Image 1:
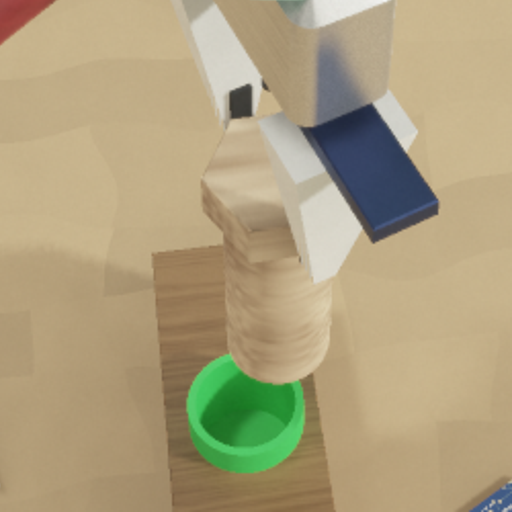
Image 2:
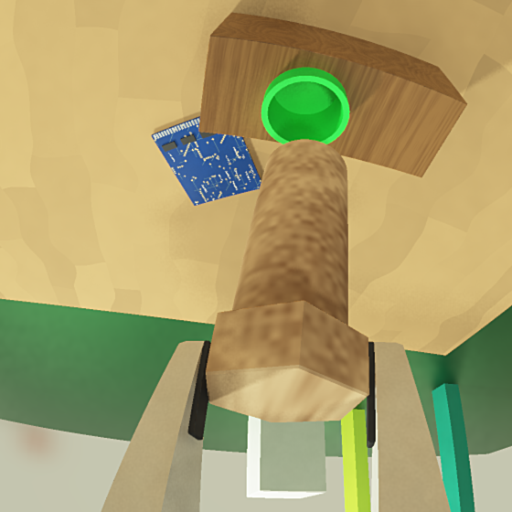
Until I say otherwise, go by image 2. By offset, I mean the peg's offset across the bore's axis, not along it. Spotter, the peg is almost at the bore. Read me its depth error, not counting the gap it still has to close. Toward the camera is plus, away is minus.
-11.8 mm
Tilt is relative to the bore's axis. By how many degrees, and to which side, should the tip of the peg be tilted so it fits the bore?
4° to the left
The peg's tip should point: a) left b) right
a
